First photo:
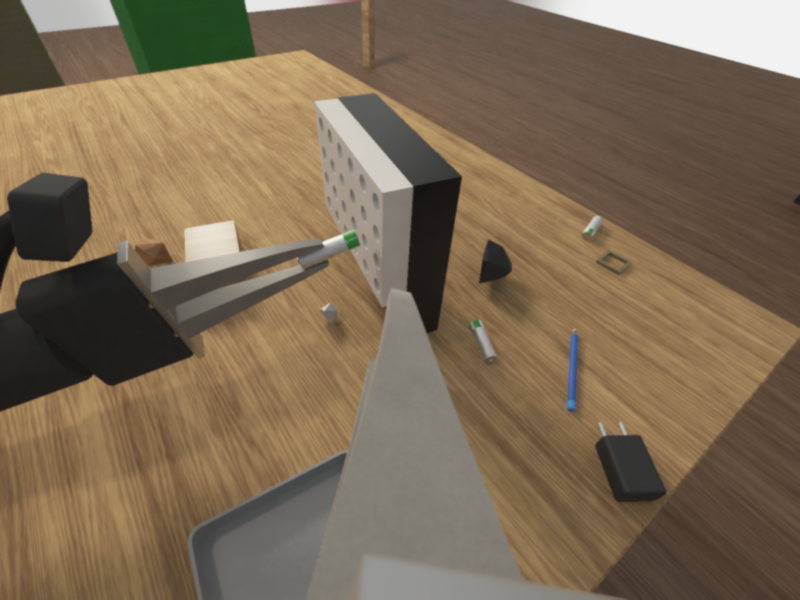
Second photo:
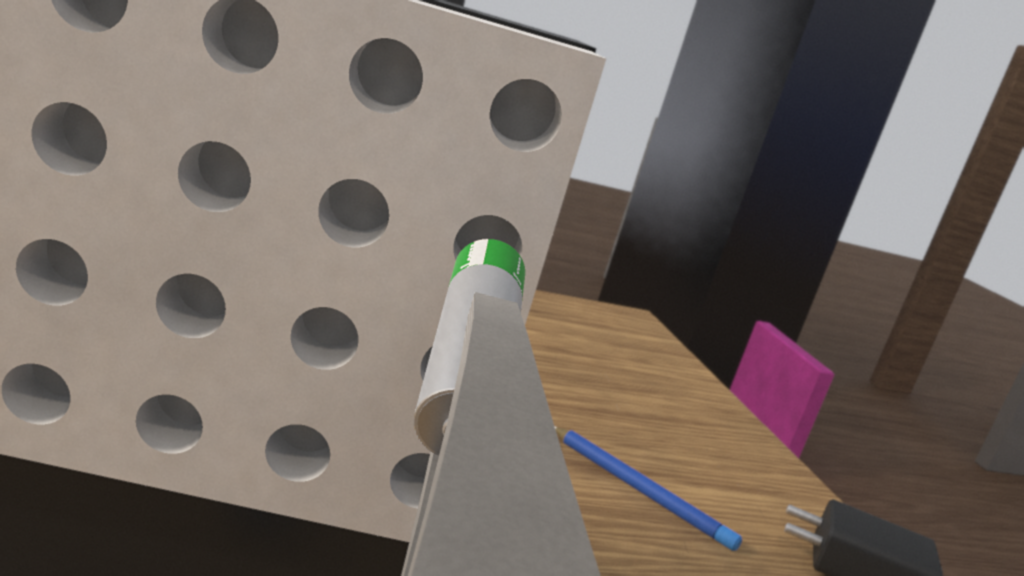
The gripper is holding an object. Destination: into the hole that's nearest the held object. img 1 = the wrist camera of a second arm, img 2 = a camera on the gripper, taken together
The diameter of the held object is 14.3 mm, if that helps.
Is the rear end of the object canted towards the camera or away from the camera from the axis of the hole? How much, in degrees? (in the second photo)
away, 11°
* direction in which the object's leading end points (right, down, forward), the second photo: [0.07, -0.50, 0.87]
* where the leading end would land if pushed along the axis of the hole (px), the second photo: (488, 248)
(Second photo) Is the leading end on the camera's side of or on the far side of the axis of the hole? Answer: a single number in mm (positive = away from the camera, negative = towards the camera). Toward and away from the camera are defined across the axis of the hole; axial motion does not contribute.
-0.1
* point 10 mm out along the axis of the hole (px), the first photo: (365, 236)
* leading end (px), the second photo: (490, 270)
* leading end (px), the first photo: (357, 238)
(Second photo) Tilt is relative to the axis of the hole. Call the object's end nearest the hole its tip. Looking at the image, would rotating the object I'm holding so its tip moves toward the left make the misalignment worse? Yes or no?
No
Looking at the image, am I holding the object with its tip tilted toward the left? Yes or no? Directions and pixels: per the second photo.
No
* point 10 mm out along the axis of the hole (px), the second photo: (488, 261)
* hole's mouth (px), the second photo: (487, 248)
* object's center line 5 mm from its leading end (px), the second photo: (487, 282)
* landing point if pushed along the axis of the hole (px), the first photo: (376, 233)
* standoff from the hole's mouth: 16.3 mm
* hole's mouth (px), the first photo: (376, 233)
